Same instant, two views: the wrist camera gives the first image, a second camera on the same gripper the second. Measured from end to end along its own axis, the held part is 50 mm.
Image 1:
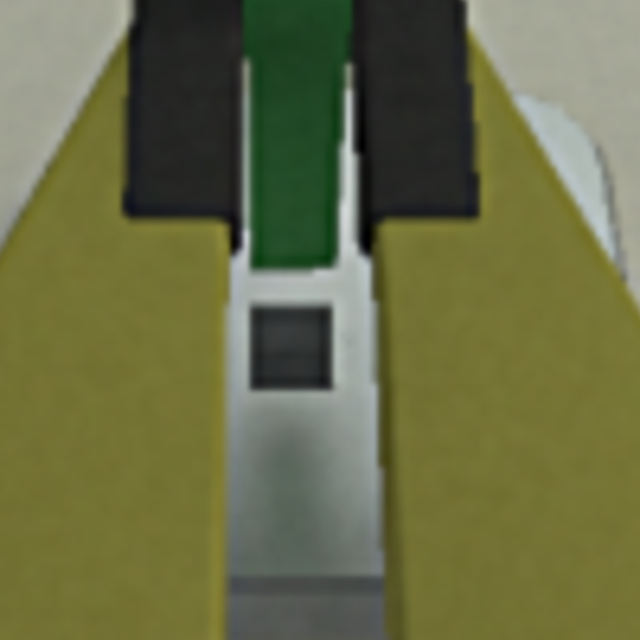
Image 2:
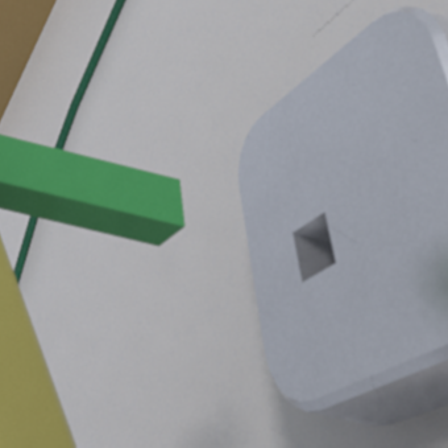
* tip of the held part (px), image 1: (292, 228)
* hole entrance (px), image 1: (290, 346)
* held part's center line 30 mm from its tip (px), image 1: (295, 44)
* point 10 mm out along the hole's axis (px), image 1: (291, 301)
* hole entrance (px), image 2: (313, 247)
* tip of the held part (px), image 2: (169, 213)
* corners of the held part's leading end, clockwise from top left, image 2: (155, 200), (180, 179), (185, 226), (159, 246)
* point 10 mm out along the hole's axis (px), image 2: (256, 233)
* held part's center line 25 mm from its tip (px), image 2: (16, 175)
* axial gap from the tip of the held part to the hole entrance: 24.8 mm
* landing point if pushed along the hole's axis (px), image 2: (313, 247)
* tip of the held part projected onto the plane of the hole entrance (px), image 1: (291, 347)
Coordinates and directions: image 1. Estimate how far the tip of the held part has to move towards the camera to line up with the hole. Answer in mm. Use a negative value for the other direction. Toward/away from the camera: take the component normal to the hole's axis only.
-0.1
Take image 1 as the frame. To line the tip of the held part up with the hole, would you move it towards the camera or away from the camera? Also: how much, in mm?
away, 0.1 mm
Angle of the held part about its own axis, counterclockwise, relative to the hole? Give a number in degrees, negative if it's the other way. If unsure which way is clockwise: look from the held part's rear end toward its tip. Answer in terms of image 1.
0
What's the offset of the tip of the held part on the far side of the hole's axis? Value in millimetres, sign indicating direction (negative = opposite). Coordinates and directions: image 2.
-0.1
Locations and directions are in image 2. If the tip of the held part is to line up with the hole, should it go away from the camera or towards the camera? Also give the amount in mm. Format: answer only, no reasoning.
away, 0.1 mm
